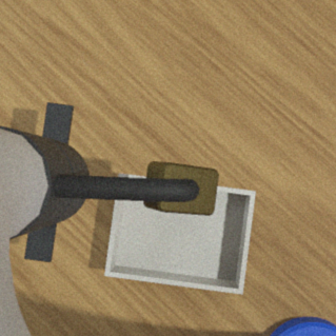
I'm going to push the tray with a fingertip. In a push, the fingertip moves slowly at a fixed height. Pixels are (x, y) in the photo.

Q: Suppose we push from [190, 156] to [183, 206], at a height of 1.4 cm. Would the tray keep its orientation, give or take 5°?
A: Yes
